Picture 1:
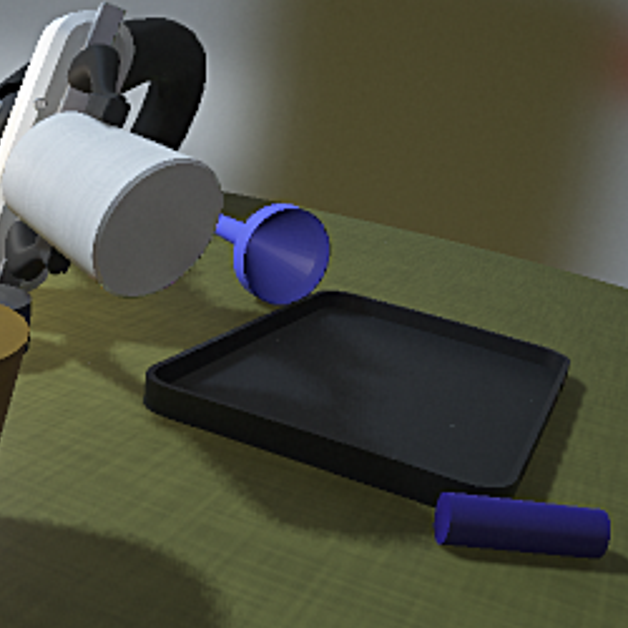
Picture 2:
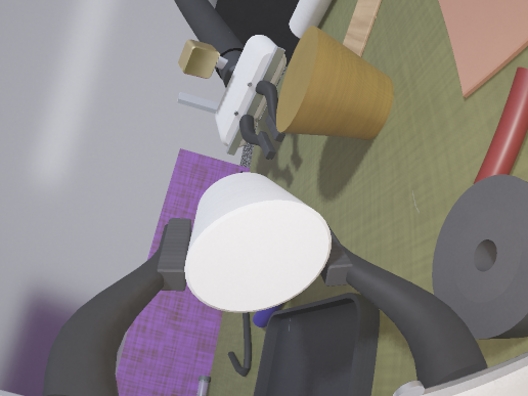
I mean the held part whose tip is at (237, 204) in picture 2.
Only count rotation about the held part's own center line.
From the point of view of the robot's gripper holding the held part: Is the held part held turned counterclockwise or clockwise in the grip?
Counterclockwise
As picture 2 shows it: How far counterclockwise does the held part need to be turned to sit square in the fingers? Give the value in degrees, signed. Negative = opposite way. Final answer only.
-22
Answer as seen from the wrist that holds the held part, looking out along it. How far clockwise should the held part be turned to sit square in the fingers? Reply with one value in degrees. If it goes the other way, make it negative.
22
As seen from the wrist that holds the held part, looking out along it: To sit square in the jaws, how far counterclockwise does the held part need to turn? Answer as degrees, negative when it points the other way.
-22
